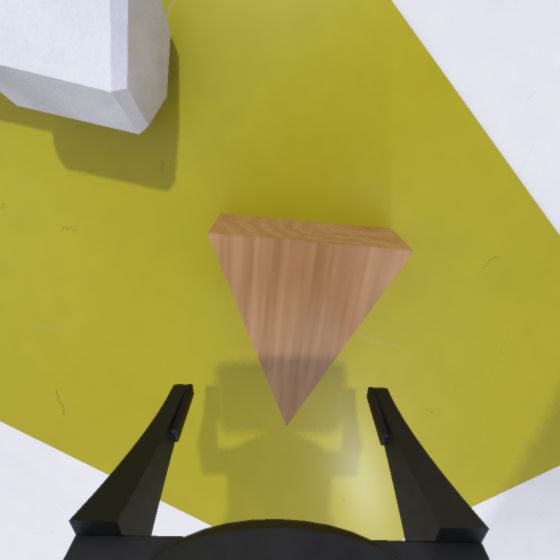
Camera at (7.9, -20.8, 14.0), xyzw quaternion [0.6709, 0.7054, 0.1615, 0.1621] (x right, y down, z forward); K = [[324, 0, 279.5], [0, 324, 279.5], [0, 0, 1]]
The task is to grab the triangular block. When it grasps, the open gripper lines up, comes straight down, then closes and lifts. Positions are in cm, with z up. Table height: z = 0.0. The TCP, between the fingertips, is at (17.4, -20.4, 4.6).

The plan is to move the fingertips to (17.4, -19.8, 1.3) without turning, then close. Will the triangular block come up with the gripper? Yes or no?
Yes
